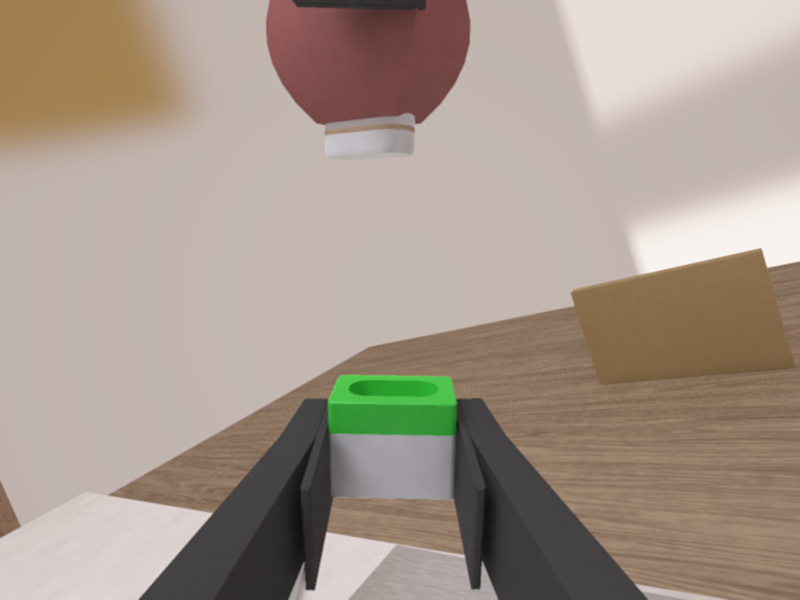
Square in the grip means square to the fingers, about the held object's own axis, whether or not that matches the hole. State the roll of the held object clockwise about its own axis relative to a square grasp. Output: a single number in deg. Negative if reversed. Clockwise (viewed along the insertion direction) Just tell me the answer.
31
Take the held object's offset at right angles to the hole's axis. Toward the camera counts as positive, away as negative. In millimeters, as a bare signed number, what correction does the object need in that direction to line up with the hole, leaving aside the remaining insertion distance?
-1.9
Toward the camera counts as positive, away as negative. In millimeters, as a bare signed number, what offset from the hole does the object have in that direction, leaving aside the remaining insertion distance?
1.9
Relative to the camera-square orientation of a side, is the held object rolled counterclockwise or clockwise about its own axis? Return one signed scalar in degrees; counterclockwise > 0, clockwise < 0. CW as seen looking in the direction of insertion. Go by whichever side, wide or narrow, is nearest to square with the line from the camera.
-36
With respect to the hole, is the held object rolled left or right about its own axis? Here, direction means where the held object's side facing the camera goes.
Left
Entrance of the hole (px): x=393, y=388
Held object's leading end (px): x=368, y=156
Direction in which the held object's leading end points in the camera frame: [0.00, 0.98, 0.19]
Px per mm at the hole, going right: 4.0
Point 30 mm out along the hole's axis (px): x=393, y=269
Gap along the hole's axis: 56.0 mm
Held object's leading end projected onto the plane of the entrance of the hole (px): x=370, y=391
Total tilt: 0°
